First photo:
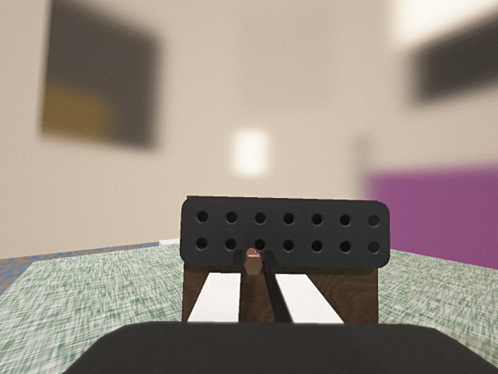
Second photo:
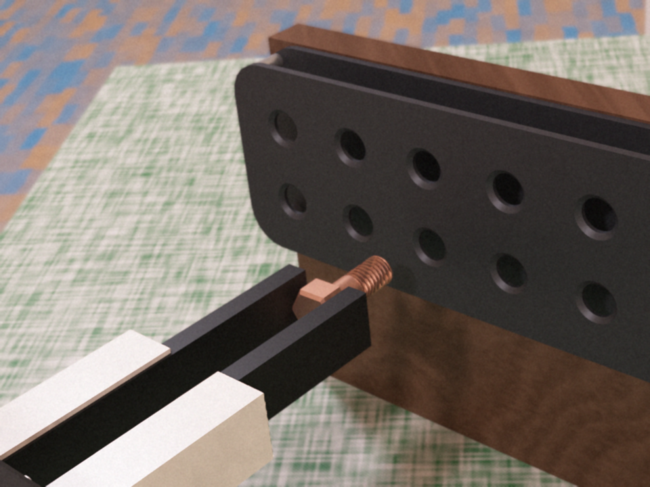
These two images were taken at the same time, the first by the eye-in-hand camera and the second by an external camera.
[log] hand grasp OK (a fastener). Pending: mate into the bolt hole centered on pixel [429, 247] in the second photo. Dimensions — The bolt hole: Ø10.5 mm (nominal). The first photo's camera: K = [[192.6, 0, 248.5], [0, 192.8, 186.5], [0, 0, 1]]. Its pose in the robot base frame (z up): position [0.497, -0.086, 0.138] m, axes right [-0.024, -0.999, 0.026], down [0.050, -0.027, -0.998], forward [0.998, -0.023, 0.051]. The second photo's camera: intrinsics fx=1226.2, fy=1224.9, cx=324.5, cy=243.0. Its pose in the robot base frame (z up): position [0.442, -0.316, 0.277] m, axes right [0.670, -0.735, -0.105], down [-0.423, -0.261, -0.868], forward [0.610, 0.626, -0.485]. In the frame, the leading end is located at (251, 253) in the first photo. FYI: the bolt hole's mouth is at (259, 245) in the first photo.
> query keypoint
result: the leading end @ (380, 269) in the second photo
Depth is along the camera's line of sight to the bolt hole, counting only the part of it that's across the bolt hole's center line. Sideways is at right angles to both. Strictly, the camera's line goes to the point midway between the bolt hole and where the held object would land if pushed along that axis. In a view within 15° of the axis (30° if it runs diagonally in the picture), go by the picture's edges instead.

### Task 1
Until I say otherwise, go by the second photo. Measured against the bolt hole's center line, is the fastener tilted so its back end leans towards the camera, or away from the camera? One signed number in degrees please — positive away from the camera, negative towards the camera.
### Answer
-1

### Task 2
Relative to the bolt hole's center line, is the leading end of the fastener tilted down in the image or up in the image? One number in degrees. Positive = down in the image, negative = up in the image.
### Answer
-1

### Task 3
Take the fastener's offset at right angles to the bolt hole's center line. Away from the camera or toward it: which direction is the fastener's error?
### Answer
Away from the camera.
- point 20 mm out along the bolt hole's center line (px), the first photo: (261, 251)
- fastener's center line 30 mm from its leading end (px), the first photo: (253, 264)
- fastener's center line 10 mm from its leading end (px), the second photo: (360, 283)
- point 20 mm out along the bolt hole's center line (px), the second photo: (388, 275)
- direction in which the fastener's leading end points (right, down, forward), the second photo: [0.65, -0.43, 0.62]
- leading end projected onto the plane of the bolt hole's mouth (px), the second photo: (407, 251)
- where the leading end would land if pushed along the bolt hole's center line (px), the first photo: (250, 249)
